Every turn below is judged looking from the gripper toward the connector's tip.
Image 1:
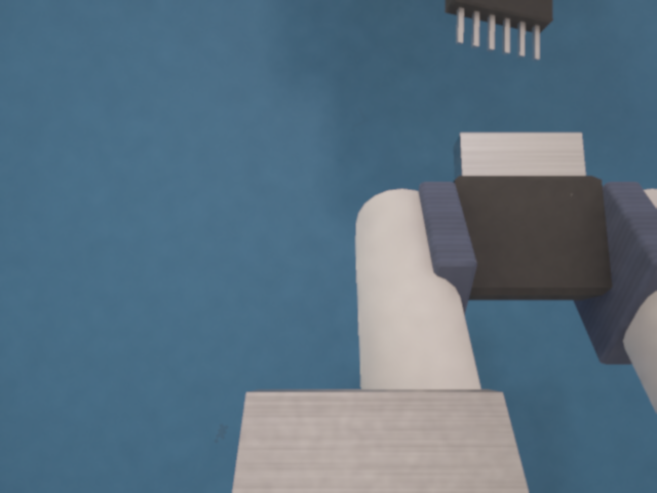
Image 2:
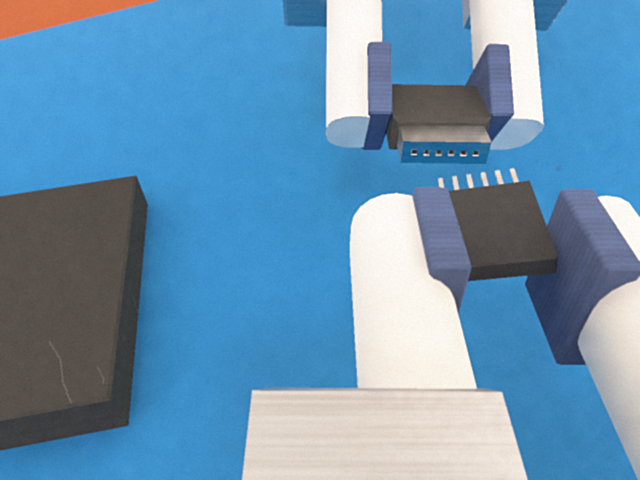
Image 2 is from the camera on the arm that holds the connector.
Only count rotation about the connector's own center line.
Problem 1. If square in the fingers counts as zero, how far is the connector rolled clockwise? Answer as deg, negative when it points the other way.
-13.2

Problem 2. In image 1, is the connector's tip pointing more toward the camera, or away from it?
toward

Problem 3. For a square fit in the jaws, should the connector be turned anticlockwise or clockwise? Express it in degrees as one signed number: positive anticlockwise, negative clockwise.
-13.2
